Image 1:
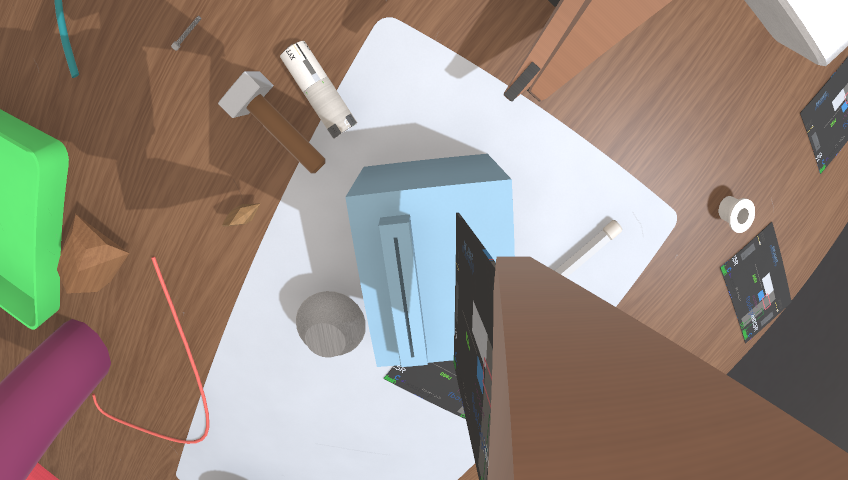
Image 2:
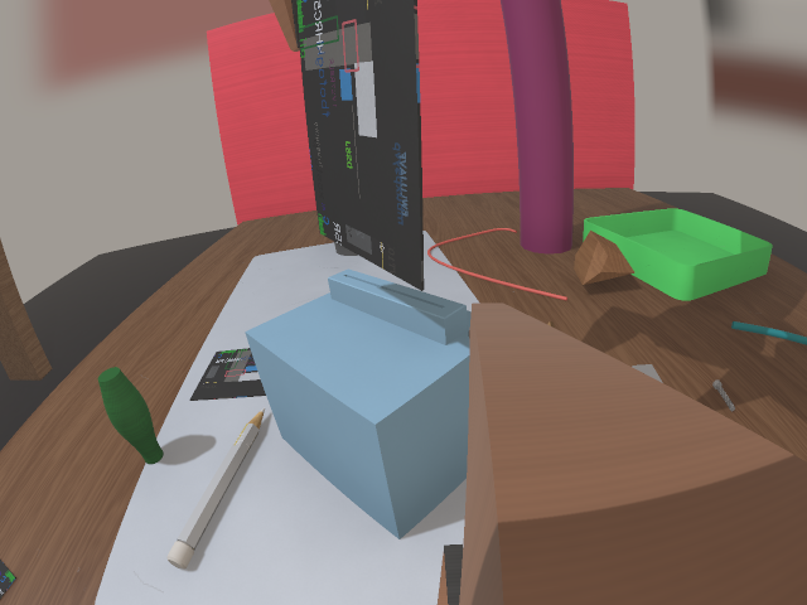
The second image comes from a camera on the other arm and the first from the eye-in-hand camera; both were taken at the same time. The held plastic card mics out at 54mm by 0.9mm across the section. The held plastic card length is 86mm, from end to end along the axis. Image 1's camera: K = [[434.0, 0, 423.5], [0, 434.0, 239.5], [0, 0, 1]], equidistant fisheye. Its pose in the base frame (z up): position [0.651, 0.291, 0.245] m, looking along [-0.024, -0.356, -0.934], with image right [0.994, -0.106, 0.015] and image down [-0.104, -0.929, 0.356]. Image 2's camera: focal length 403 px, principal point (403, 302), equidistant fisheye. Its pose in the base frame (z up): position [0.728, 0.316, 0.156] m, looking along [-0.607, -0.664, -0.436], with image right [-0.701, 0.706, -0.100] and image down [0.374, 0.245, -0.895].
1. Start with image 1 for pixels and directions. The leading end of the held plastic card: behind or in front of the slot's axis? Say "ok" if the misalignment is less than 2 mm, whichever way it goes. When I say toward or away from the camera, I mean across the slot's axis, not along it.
in front
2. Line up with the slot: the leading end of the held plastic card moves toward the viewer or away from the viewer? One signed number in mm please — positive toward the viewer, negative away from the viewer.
-15
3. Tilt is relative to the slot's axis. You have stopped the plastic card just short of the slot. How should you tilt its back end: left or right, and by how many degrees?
Left, 2°
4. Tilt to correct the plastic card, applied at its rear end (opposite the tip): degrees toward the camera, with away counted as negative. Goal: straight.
-8°
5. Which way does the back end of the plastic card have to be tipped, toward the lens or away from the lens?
Away from the lens
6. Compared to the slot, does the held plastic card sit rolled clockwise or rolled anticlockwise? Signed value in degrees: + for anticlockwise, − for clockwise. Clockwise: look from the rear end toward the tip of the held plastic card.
-6
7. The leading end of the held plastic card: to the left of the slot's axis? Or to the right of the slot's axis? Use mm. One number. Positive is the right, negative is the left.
19
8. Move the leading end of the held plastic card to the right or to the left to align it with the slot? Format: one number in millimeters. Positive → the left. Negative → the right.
19
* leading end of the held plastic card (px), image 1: (456, 292)
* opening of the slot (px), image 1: (404, 301)
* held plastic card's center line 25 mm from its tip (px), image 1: (466, 322)
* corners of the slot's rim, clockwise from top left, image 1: (393, 239), (397, 239), (414, 355), (410, 355)
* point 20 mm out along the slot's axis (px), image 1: (403, 329)
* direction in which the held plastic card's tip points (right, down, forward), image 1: [-0.04, -0.23, 0.97]
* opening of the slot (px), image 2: (388, 289)
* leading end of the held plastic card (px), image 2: (363, 257)
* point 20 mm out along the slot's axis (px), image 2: (382, 238)
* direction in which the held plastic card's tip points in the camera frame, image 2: [0.04, 0.84, 0.54]
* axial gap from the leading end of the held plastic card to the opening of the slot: 22 mm
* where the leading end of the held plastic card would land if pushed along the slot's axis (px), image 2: (372, 319)
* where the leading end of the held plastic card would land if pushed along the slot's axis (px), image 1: (451, 265)
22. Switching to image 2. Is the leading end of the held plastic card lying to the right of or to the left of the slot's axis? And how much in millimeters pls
7 mm left
